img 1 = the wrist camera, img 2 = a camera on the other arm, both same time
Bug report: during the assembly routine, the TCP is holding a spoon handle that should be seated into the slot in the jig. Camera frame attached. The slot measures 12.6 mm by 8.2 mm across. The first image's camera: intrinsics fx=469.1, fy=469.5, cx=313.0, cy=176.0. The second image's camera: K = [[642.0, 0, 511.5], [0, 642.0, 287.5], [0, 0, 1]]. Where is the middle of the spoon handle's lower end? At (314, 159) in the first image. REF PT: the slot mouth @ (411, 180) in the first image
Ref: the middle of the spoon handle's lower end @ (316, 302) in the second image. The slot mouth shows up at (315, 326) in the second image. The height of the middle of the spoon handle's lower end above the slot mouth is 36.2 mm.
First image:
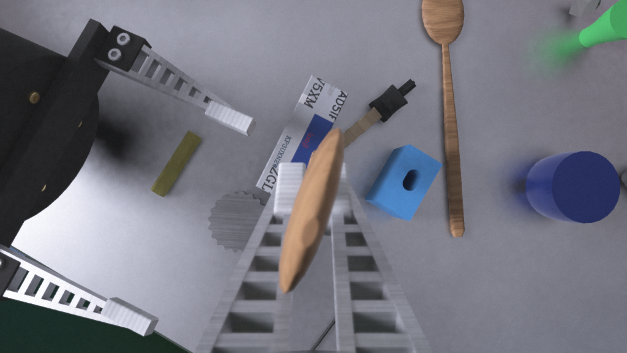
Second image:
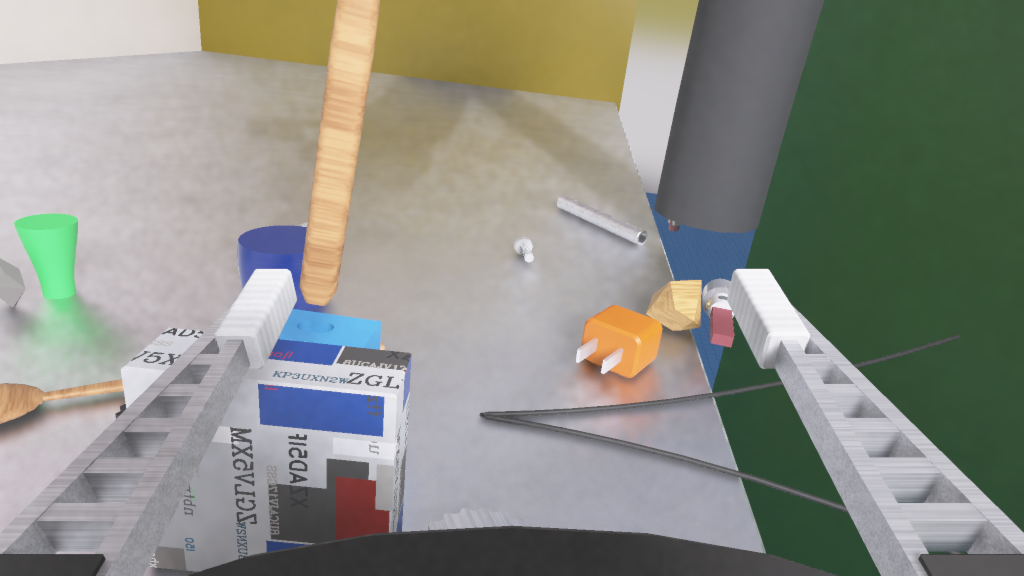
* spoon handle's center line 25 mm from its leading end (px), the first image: (314, 162)
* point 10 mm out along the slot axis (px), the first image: (417, 179)
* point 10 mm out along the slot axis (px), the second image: (315, 300)
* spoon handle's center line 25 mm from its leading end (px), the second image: (329, 208)
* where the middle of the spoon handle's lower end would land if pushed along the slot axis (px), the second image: (317, 424)
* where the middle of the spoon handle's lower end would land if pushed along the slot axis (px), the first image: (309, 162)

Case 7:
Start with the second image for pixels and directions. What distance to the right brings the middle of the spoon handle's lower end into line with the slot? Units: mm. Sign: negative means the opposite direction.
0

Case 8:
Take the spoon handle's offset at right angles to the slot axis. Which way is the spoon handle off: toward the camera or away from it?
Toward the camera, 58 mm.

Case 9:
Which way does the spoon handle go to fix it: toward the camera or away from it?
Away from the camera, 58 mm.

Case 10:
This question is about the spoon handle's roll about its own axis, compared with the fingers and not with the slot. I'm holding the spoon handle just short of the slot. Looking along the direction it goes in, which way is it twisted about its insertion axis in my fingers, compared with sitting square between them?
Clockwise

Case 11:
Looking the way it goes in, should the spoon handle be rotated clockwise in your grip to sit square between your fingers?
No

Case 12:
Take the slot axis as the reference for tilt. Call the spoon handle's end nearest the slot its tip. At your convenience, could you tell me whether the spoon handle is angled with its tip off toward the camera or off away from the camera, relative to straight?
Away

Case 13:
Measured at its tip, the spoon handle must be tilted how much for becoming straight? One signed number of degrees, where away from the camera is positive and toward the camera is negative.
-4°

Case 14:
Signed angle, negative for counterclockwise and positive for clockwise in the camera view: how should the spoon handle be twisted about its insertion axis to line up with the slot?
12°

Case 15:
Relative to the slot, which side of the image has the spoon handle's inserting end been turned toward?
Left

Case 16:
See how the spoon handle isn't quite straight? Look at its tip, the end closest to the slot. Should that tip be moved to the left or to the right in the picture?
Right
